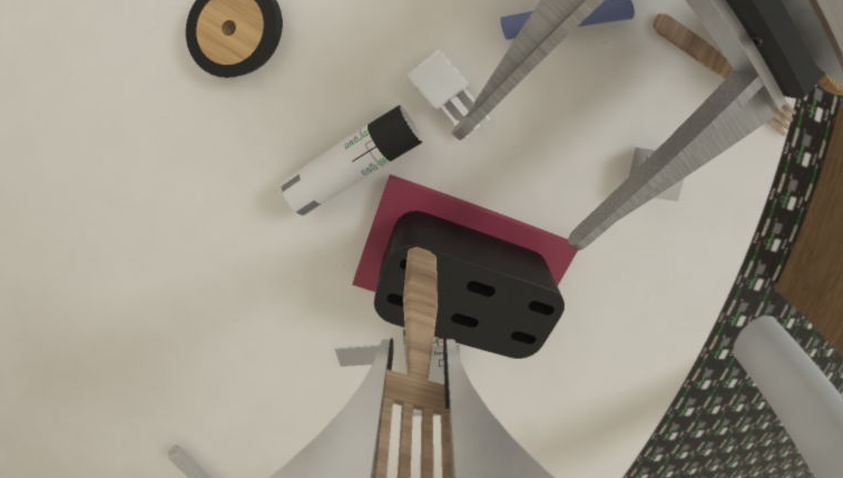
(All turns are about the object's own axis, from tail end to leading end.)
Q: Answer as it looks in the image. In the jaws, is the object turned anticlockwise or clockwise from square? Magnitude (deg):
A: Clockwise, 20 deg

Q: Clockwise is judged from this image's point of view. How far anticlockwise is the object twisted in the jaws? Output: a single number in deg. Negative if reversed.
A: -20

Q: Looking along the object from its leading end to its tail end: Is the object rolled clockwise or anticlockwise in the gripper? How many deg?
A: Anticlockwise, 20 deg

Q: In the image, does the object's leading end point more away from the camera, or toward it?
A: Away
